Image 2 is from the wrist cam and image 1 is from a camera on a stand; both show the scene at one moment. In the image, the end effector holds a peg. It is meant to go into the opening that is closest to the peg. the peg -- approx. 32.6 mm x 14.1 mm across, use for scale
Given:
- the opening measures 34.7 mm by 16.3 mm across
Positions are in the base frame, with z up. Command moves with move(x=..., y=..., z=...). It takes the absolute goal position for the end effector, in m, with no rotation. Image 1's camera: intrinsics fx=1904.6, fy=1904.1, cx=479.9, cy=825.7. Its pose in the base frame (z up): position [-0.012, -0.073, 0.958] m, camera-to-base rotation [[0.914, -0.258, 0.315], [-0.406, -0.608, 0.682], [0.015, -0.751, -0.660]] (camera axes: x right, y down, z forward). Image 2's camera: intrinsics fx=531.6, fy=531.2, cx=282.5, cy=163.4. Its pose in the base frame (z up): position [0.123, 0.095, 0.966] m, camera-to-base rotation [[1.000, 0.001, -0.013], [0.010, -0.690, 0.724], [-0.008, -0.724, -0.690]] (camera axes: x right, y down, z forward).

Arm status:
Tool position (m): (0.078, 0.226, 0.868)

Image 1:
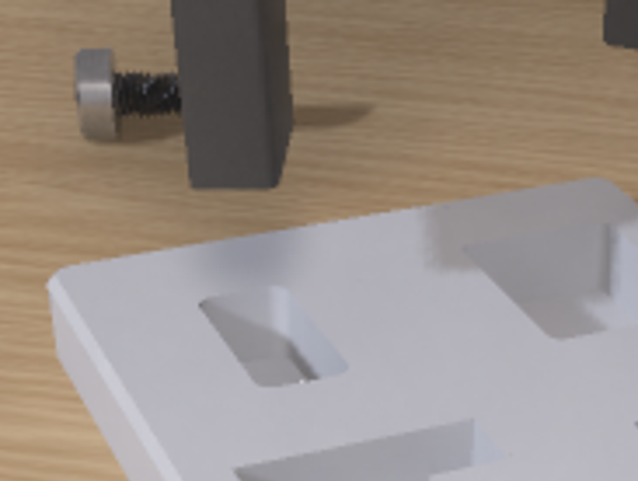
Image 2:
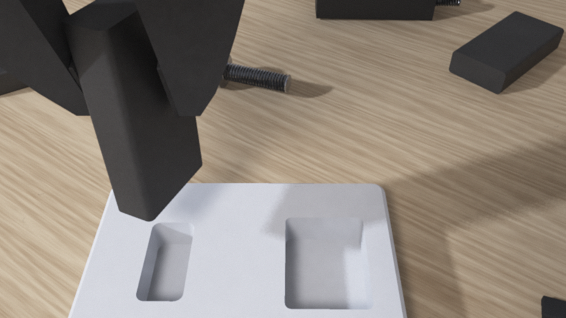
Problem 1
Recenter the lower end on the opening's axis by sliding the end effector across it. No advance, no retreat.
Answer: move(x=0.077, y=0.214, z=0.868)
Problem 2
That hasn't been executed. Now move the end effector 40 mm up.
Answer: move(x=0.078, y=0.226, z=0.908)
